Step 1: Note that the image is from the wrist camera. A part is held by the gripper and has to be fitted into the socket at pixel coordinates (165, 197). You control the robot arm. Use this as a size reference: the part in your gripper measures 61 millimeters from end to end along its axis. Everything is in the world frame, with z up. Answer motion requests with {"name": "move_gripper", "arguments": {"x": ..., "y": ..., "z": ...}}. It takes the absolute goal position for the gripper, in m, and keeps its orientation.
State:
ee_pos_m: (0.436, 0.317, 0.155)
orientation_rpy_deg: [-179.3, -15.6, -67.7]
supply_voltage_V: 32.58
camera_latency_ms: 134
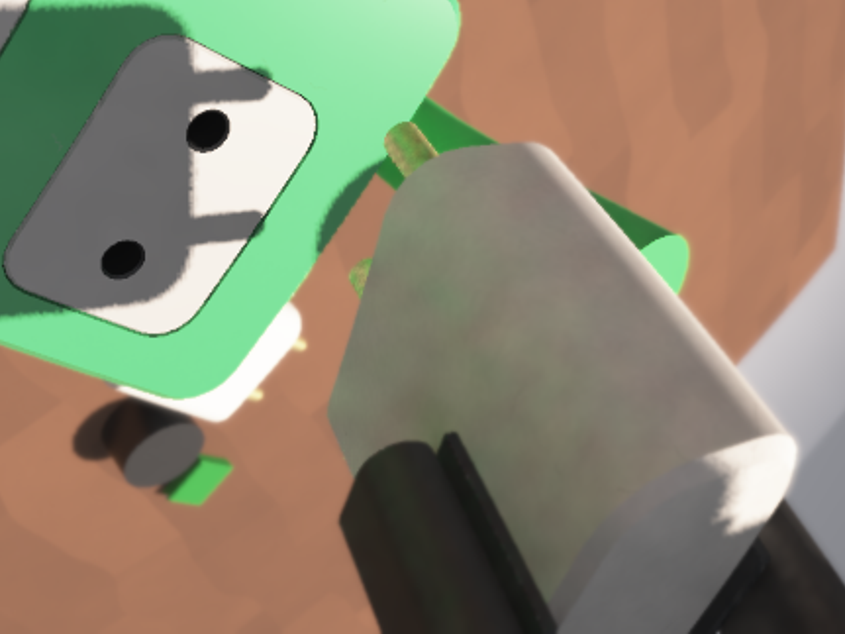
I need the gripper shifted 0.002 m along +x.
{"name": "move_gripper", "arguments": {"x": 0.438, "y": 0.317, "z": 0.155}}
